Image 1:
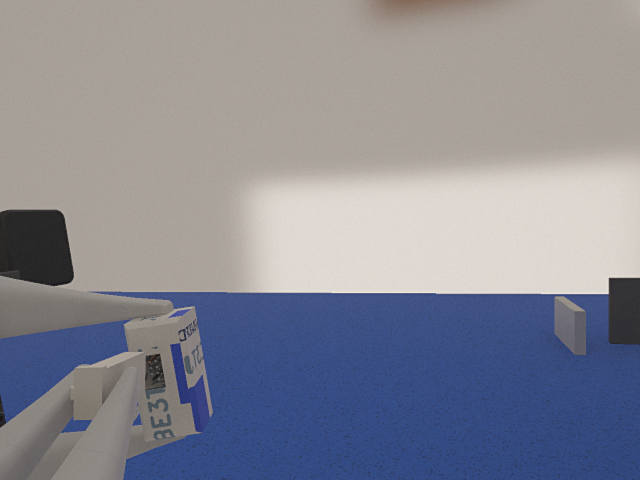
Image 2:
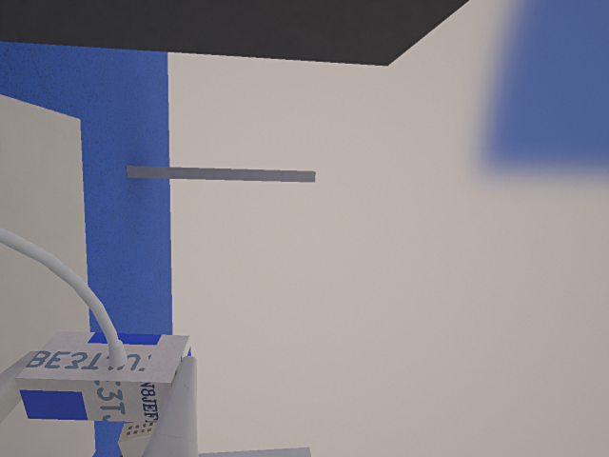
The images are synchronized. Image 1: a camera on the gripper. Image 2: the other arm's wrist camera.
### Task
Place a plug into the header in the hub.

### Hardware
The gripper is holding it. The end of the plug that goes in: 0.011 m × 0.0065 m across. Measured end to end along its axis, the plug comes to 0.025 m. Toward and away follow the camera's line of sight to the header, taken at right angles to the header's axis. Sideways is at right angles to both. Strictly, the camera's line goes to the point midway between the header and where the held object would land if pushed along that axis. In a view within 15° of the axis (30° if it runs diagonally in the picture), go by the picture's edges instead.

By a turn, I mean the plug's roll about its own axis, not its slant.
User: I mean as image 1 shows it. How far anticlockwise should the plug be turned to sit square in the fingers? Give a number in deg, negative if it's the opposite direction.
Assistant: -5
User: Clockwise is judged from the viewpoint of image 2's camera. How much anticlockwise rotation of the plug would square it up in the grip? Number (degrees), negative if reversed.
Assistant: 5
